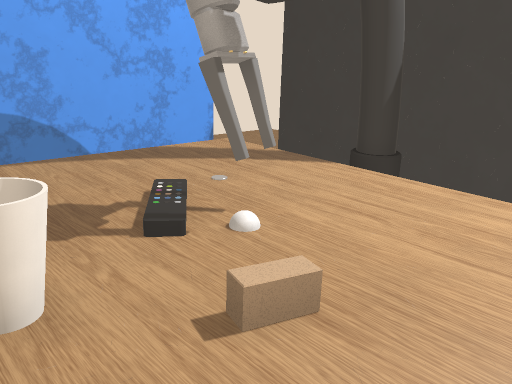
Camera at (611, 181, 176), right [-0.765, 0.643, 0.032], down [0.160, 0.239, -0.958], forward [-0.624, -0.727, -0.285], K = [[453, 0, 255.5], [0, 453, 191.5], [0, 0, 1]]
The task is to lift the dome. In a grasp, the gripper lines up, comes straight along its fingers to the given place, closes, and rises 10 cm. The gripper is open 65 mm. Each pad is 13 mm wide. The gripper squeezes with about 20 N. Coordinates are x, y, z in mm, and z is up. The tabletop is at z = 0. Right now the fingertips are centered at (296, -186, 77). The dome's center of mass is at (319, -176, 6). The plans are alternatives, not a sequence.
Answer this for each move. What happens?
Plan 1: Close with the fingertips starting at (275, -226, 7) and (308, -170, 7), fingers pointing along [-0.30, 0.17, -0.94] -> A finger hits the dome on the way in.
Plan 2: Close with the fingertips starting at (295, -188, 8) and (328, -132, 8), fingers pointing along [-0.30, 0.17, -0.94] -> A finger catches its edge, and pushes it aside.
